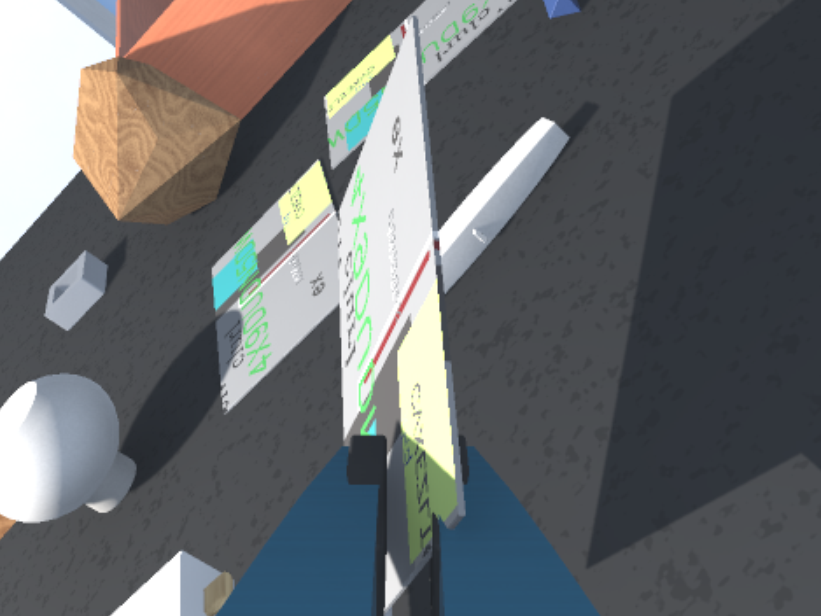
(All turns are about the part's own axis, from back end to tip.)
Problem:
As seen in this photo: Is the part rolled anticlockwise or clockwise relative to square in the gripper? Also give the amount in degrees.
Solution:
16° clockwise
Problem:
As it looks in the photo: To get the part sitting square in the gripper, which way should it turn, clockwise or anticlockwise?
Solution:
Anticlockwise
